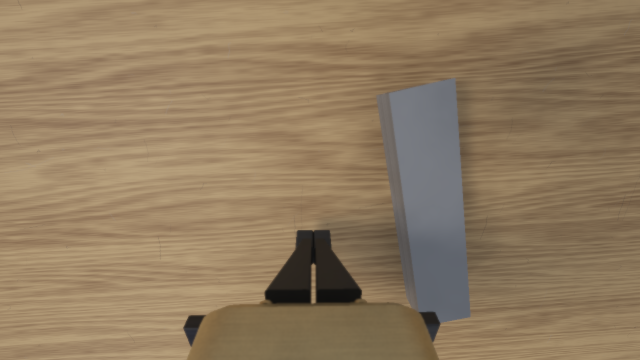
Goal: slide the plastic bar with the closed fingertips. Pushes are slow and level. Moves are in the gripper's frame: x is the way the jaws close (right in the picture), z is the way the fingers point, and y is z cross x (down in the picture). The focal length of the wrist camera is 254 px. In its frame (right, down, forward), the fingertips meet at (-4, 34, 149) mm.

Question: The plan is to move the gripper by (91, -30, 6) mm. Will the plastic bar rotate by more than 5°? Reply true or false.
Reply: true
